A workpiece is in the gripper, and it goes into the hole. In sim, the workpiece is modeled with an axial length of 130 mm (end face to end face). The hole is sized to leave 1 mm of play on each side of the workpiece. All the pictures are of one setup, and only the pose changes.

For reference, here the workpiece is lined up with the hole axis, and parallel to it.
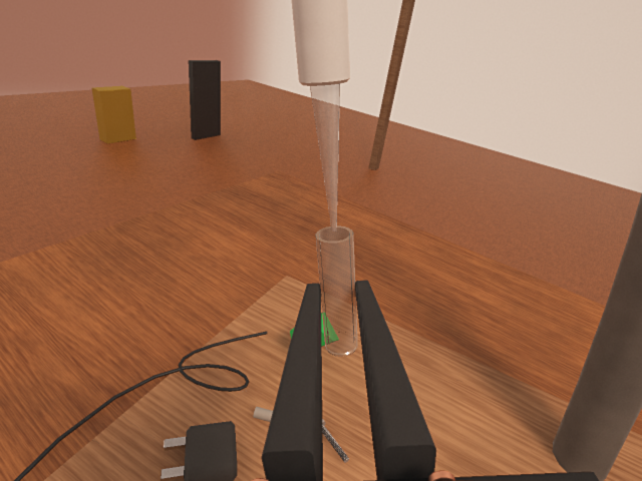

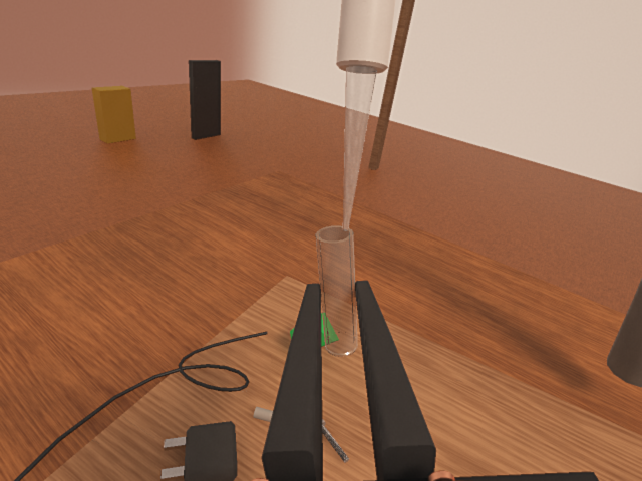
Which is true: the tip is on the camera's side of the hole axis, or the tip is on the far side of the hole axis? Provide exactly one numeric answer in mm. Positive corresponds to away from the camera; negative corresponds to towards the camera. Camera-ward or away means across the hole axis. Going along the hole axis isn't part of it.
-11.3
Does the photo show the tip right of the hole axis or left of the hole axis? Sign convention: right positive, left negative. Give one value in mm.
4.1
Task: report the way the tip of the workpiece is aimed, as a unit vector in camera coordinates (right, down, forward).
[-0.08, 0.97, 0.23]
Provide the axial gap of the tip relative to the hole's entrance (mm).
6.7 mm

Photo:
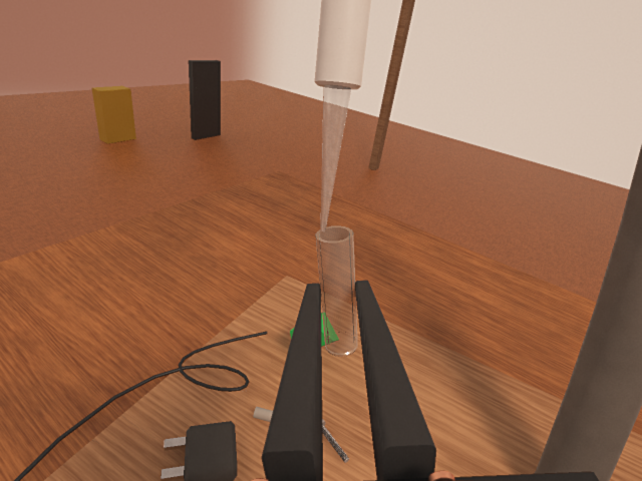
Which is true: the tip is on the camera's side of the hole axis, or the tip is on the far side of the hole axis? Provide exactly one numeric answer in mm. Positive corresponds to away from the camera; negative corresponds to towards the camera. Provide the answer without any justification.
2.5
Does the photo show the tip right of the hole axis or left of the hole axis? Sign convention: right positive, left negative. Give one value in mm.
-4.3
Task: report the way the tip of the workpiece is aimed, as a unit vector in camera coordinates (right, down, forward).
[-0.10, 0.95, 0.29]
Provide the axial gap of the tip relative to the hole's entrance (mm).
0.4 mm

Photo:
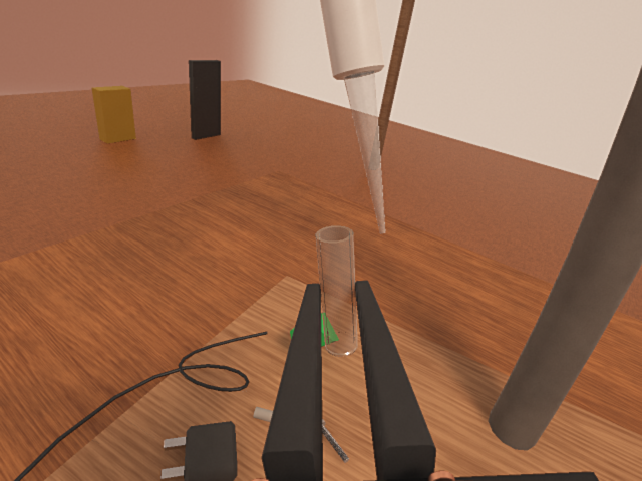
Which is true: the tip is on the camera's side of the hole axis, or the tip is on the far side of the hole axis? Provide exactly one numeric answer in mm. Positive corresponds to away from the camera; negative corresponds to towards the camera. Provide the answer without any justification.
-9.5
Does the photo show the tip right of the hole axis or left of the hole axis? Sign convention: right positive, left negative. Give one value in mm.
17.5
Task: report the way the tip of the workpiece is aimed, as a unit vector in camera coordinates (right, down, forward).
[0.19, 0.94, 0.27]
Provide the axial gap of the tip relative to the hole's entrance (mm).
4.5 mm

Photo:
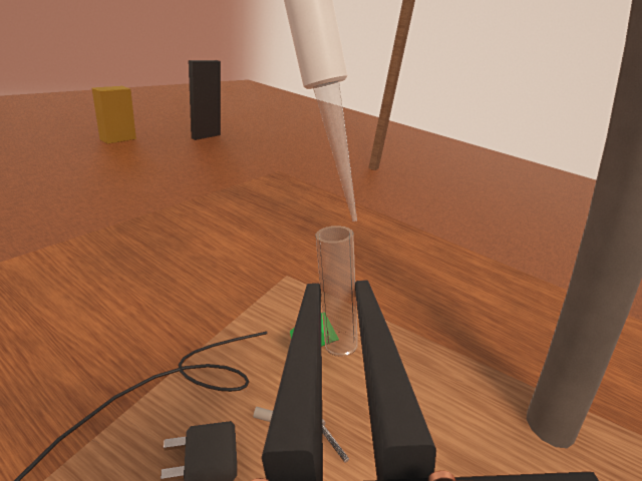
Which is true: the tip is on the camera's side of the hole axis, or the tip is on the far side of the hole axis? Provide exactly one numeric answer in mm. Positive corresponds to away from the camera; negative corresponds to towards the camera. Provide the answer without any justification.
9.6
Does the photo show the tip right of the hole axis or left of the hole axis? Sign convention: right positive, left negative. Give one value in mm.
8.1
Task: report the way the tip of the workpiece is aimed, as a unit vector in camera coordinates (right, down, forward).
[0.22, 0.93, 0.29]
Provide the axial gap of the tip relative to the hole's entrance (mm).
0.8 mm

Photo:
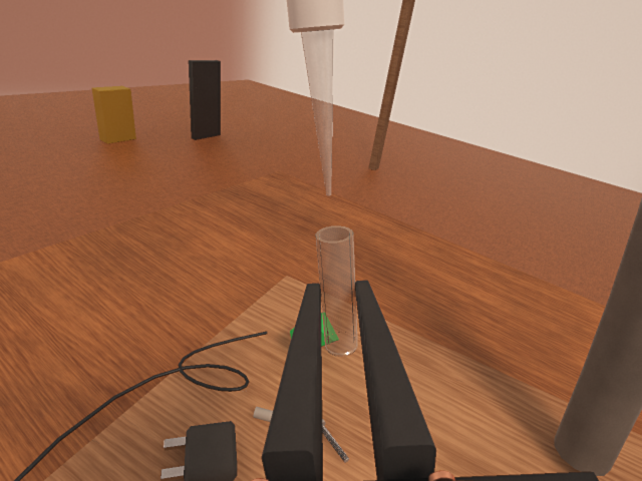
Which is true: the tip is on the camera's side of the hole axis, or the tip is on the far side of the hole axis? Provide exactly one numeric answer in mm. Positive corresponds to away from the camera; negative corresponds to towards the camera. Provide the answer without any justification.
-1.1
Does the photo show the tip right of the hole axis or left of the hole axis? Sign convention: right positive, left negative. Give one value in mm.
-1.1
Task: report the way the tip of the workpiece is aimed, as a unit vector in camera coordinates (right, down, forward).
[0.08, 0.88, 0.47]
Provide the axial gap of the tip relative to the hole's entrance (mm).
16.3 mm
